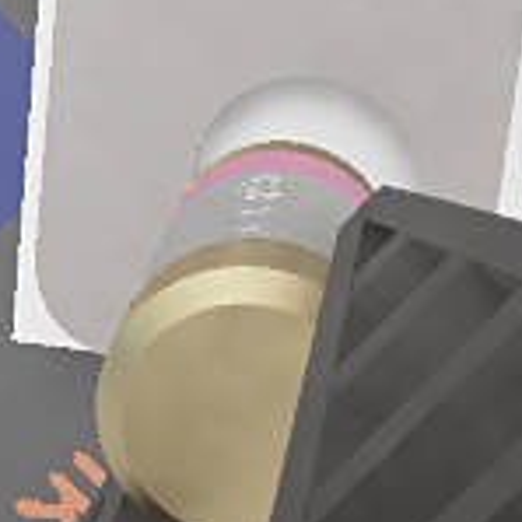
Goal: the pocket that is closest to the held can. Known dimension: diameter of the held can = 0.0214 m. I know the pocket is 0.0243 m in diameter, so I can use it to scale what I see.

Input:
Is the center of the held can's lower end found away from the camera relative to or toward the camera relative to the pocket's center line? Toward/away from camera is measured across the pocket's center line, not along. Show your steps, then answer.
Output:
Leading end at (282, 243), pocket at (305, 189)
Gap along the axis ≈ 13.7 mm
Pushed straight in, it lands at (297, 201)
Its miss has a component of 13.8 px away from the camera
Scale that way ≈ 9.06 px/mm
Offset = 13.8 / 9.06 = 1.5 mm
=> Away
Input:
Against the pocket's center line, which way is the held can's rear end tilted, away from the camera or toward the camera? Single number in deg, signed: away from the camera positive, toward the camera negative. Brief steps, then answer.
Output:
Leading end at (282, 243)
30 mm back along its center line: (260, 348)
If it were straight, that would be at (241, 366)
The difference has a component of 22.5 px toward the camera
At about 11.76 px/mm, that's 22.5 / 11.76 = 1.9 mm
Its rear end leans asin(1.9 / 30) = 4° that way, so its leading end points away from the camera
=> -4
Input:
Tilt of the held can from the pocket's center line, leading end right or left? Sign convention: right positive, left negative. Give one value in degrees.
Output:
-2
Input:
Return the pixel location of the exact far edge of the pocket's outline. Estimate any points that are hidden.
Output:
(270, 291)
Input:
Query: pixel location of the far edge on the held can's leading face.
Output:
(256, 324)
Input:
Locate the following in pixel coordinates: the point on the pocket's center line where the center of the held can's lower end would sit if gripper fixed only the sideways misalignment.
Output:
(291, 230)
